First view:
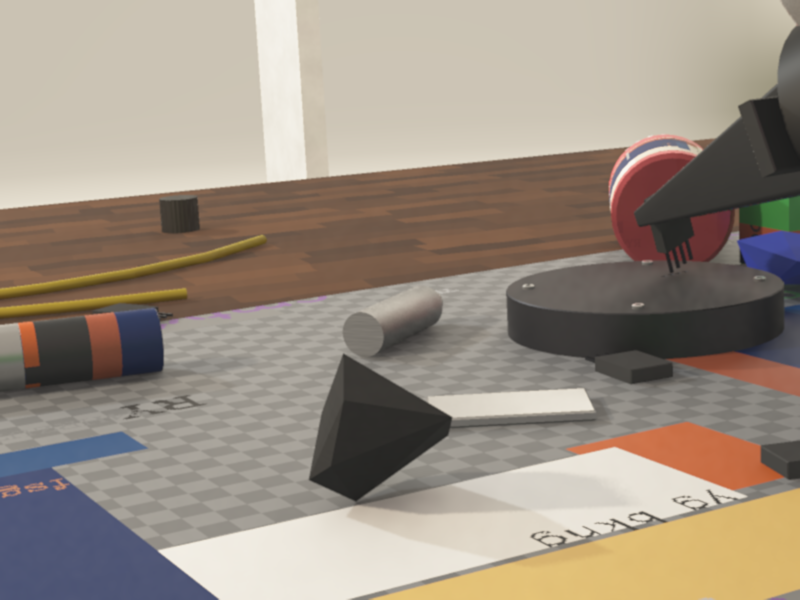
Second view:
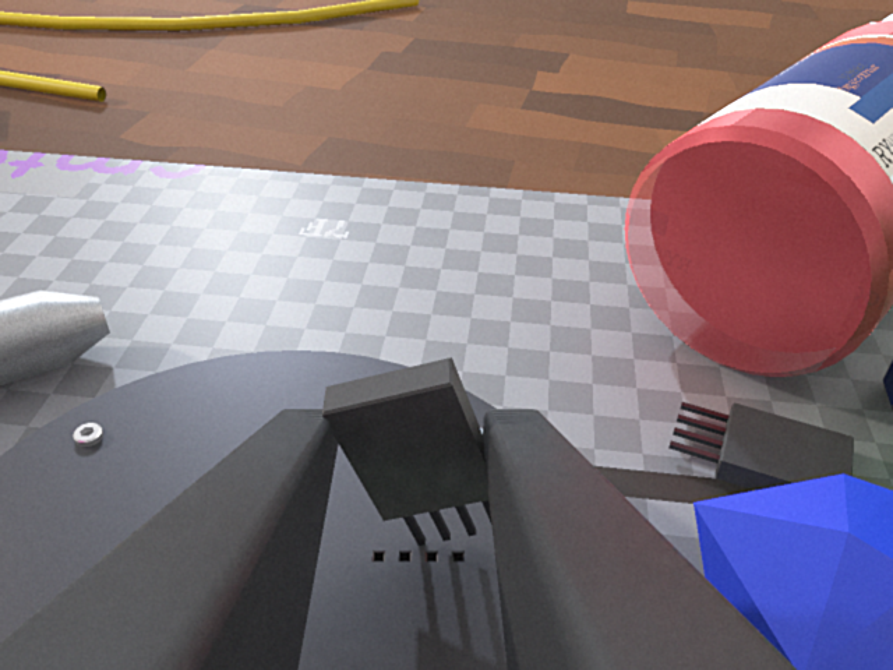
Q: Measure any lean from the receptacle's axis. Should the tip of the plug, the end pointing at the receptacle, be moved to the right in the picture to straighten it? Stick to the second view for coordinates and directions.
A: No
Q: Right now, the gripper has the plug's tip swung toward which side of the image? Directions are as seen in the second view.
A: Right
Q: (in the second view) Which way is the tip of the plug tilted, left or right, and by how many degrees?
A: Right, 18 degrees
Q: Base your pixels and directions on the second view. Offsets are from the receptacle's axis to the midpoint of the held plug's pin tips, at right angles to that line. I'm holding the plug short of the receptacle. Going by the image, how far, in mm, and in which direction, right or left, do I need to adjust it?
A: 5.4 mm, left
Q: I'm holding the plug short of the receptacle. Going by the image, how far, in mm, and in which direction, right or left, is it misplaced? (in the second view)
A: 5.4 mm, right
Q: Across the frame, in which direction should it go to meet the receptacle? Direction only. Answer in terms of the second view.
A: left
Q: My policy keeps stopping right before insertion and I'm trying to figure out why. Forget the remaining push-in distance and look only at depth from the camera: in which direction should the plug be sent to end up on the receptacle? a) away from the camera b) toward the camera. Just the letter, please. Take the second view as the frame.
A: b
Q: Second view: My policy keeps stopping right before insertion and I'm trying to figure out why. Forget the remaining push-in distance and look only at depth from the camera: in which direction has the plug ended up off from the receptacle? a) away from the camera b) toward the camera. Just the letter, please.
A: a
